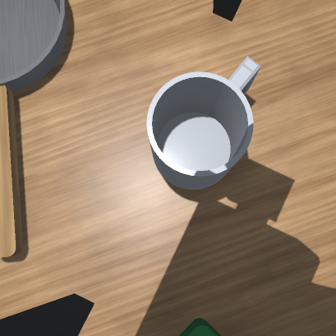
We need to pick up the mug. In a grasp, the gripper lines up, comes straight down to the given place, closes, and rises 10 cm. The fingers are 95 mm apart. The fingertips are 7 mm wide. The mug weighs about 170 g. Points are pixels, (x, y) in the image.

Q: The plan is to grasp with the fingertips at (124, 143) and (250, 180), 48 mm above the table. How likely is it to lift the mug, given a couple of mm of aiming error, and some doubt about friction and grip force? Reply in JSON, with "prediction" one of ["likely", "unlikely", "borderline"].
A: {"prediction": "borderline"}
